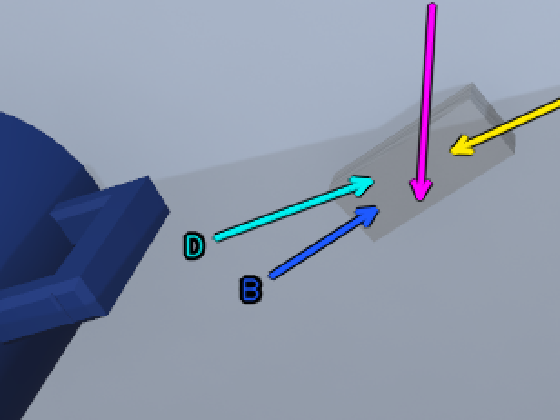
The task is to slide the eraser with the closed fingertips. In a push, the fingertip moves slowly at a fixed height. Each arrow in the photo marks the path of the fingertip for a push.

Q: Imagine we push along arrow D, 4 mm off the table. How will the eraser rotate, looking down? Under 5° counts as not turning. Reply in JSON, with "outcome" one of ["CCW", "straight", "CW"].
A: {"outcome": "straight"}
